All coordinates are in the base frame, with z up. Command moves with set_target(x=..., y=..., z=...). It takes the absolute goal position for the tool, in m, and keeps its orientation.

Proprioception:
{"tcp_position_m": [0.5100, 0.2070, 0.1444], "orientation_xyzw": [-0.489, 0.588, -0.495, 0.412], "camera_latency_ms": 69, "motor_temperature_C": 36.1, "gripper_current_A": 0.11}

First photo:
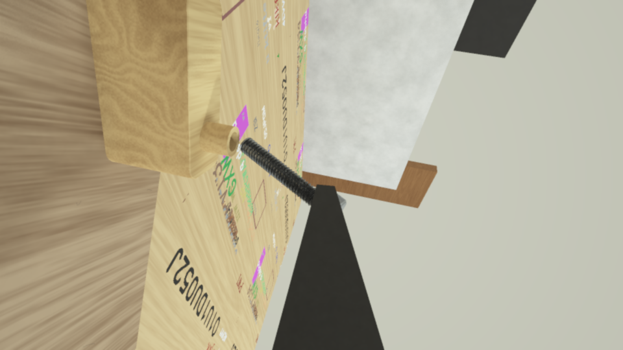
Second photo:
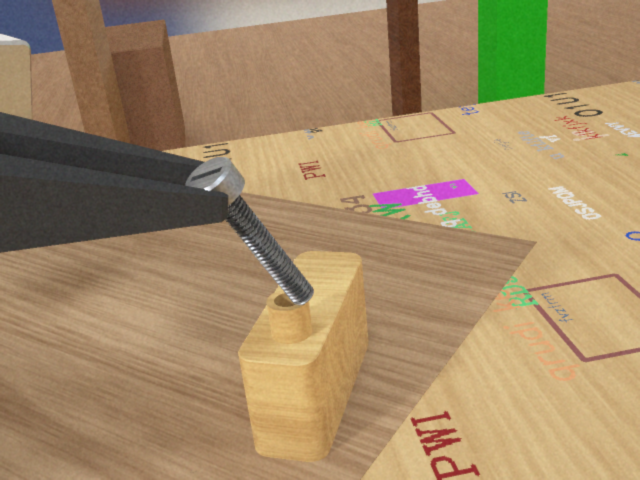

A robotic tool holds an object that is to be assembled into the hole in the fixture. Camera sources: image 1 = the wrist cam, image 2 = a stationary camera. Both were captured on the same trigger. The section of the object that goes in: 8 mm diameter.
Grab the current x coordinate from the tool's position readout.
0.5100
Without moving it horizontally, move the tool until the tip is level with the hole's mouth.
set_target(x=0.5100, y=0.2070, z=0.1413)
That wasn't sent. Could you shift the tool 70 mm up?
set_target(x=0.5100, y=0.2070, z=0.2144)
